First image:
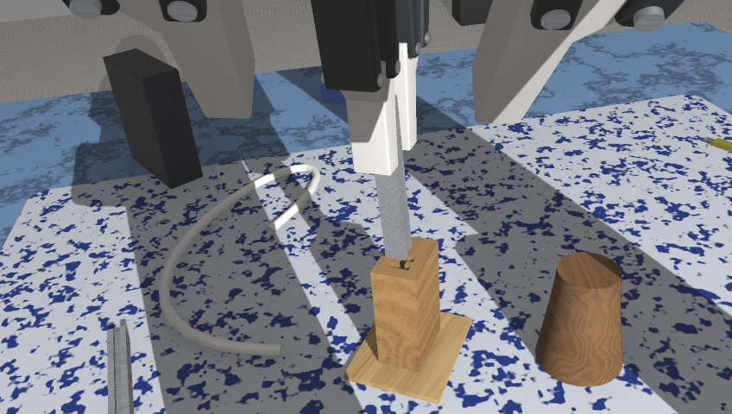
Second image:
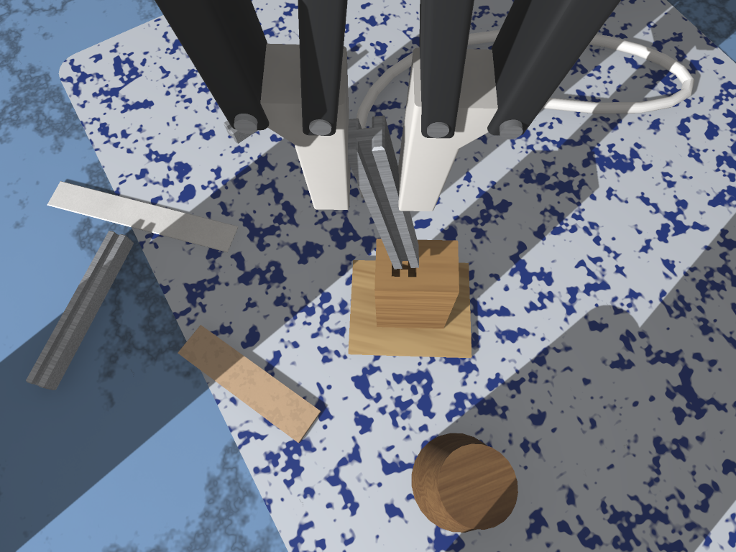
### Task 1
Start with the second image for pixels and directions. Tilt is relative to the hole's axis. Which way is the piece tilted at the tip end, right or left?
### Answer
Right

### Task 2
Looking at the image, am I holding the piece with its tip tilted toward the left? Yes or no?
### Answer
No

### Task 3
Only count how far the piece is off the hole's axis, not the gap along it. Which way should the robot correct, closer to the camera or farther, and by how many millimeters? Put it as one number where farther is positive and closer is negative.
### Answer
-1.5 mm

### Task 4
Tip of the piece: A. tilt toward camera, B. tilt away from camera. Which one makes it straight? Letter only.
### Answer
A

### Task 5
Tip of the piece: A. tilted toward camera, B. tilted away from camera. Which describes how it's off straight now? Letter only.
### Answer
B

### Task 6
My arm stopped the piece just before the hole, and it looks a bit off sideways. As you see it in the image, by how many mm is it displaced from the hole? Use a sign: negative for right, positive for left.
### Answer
-0.6 mm

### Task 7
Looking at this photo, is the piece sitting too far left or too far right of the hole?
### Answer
It's sitting too far right.
